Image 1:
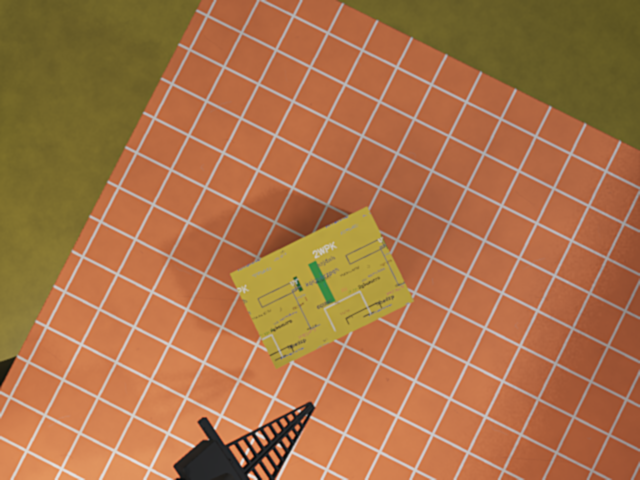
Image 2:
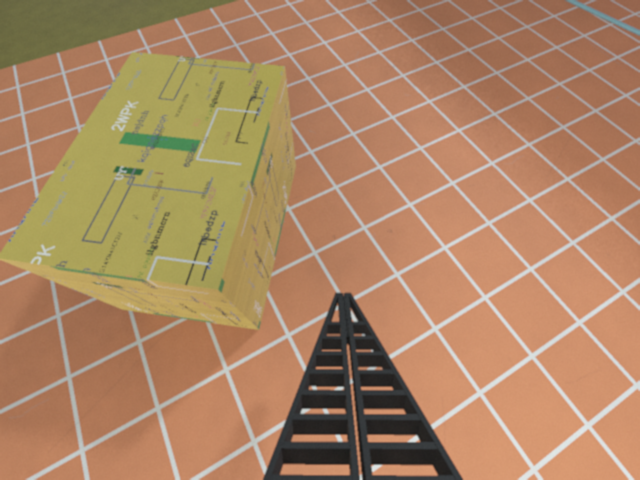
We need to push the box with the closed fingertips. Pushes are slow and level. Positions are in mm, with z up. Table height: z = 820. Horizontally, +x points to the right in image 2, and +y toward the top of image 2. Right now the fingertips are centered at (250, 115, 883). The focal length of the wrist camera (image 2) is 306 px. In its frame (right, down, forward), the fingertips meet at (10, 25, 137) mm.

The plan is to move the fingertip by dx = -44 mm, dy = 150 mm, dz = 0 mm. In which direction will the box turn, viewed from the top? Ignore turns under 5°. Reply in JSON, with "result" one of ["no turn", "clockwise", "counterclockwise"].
{"result": "counterclockwise"}
